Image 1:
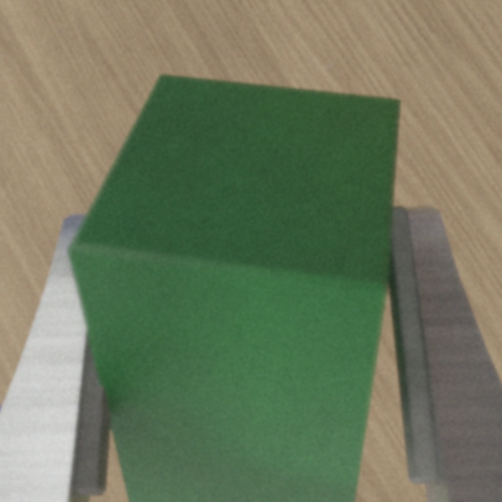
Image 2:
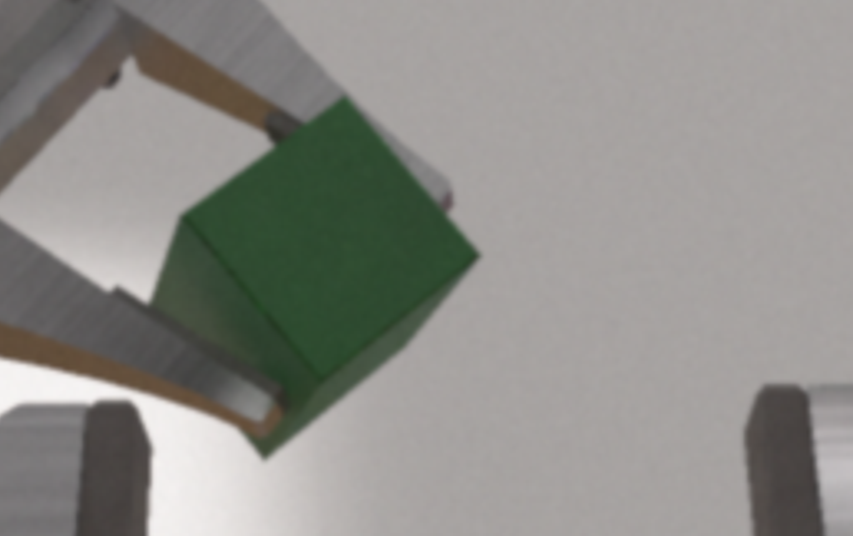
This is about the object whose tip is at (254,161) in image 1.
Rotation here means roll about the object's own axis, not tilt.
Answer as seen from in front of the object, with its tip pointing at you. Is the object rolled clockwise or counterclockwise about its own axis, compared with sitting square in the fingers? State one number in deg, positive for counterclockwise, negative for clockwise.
-12

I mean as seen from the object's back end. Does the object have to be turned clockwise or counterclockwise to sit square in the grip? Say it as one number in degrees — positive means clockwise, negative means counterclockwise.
+12

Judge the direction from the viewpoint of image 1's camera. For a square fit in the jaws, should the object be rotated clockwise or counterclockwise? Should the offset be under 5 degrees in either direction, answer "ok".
Counterclockwise

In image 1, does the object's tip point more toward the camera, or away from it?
Toward
